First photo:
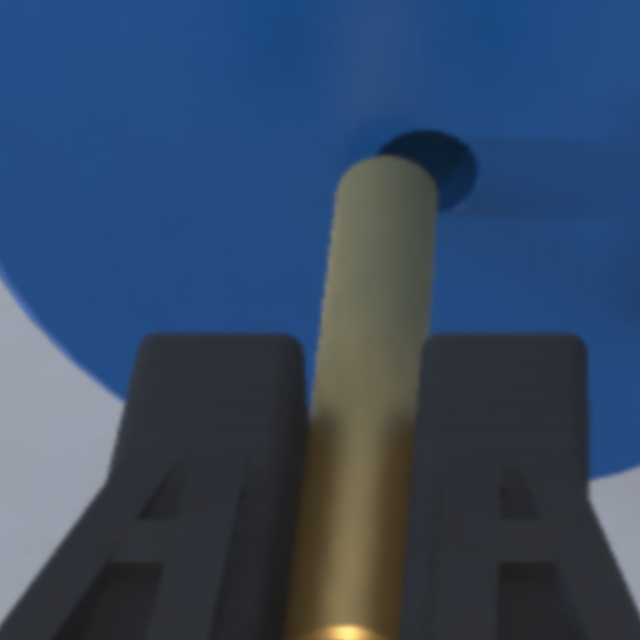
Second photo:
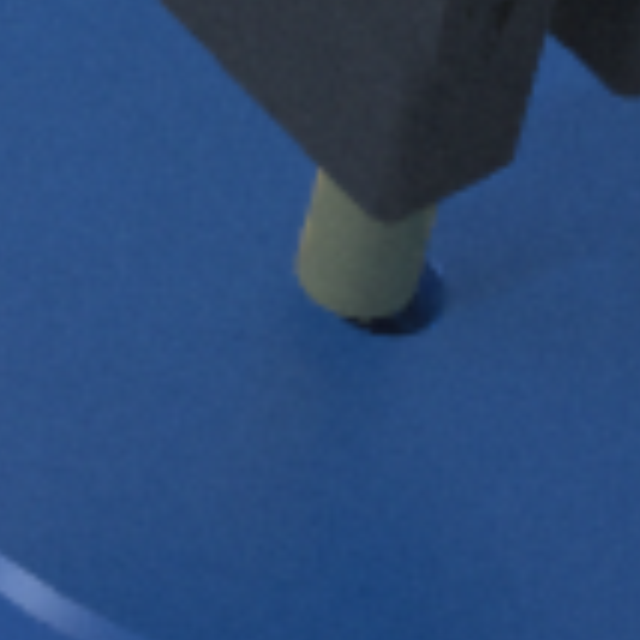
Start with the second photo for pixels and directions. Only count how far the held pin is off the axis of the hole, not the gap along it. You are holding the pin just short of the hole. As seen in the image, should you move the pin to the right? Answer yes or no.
Yes
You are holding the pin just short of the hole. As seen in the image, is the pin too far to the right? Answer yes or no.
No
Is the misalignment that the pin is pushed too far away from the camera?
No
